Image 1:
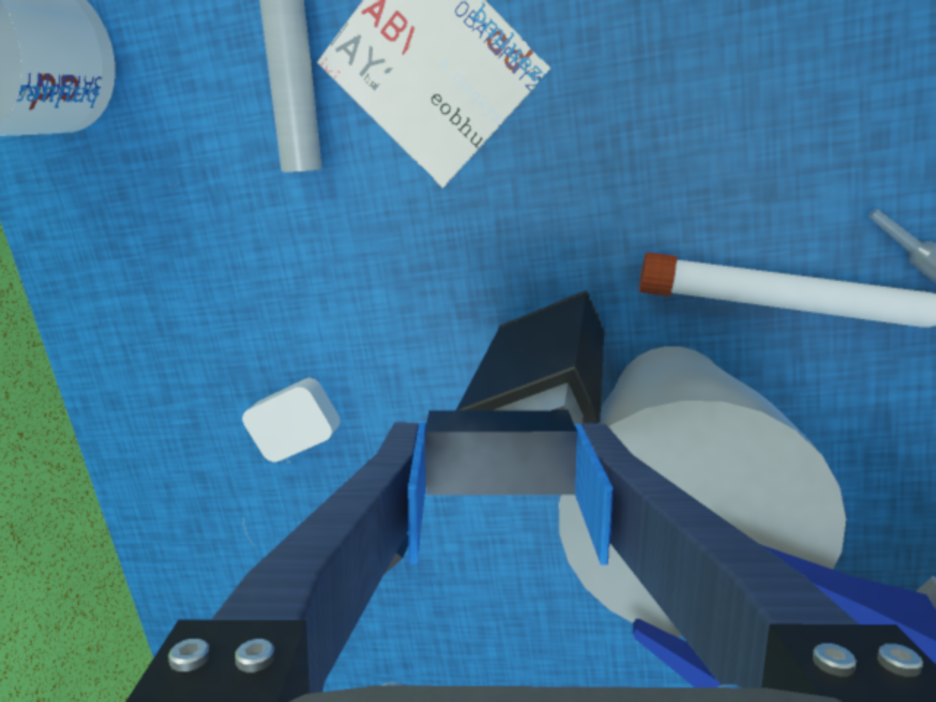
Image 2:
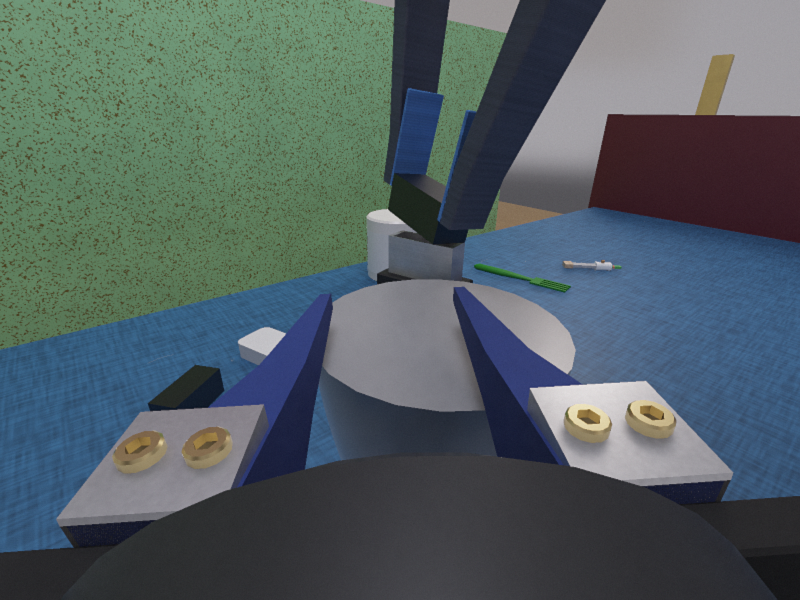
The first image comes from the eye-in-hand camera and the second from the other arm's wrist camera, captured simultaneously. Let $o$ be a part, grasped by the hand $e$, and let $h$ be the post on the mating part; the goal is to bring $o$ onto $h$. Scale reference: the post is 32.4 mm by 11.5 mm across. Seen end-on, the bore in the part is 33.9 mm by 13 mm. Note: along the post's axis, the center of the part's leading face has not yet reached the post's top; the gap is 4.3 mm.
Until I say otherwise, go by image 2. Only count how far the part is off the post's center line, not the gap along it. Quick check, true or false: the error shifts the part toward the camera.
False
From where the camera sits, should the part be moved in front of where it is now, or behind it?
in front
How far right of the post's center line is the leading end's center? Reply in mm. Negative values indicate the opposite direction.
-1
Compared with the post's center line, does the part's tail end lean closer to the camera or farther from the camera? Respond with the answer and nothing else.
closer
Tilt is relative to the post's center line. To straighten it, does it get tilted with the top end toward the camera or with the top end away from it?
Top away
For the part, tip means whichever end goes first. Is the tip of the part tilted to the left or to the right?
The tip is tilted to the left.
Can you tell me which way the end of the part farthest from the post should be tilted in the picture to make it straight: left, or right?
Left
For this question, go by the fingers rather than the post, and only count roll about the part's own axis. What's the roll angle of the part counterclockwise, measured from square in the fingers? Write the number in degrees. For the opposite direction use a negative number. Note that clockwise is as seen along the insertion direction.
1
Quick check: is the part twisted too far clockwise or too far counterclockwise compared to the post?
clockwise
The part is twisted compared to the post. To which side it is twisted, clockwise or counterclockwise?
Clockwise
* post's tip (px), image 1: [518, 442]
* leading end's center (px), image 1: [498, 439]
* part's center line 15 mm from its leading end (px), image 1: [500, 460]
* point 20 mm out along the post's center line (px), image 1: [509, 476]
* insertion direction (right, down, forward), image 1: [0.20, -0.32, 0.93]
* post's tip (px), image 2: [425, 238]
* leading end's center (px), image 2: [424, 225]
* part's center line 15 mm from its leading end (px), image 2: [431, 193]
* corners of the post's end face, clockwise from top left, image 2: [388, 235], [402, 230], [465, 242], [452, 248]
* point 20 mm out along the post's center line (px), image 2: [427, 192]
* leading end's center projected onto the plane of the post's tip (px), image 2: [424, 235]
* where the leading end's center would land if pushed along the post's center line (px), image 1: [500, 432]
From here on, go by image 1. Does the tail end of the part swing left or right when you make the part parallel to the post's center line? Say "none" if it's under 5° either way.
left
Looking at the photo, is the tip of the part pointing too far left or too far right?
It's pointing too far left.
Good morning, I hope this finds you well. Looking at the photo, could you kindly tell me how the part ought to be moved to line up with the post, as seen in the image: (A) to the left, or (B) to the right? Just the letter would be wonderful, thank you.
B
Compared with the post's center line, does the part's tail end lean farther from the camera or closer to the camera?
closer
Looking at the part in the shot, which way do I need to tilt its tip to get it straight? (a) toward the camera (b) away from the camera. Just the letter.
a
